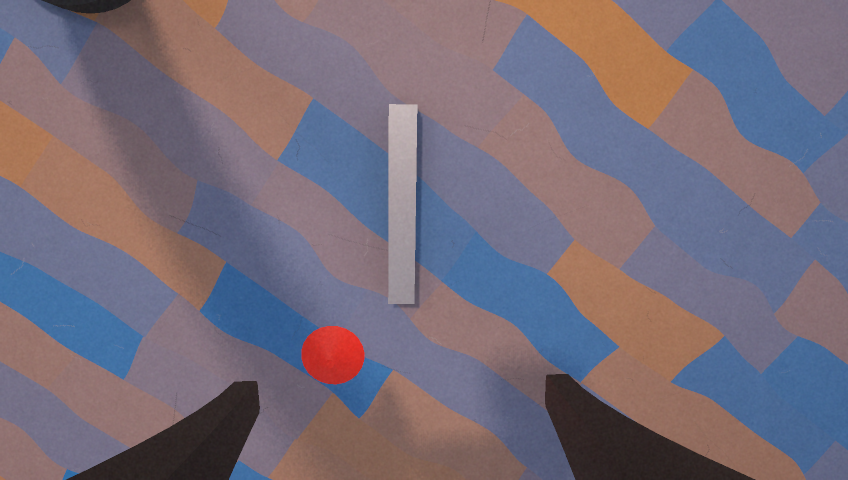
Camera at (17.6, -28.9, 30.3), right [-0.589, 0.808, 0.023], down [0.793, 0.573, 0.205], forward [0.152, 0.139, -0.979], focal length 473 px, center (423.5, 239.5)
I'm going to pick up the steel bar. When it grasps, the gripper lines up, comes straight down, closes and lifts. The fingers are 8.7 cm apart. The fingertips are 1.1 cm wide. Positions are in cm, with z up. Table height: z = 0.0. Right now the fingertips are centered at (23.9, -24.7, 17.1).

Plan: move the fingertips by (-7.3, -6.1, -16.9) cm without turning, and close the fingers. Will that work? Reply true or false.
true

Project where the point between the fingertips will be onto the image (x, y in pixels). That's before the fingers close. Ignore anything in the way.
(397, 107)

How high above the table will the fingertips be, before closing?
0.2 cm
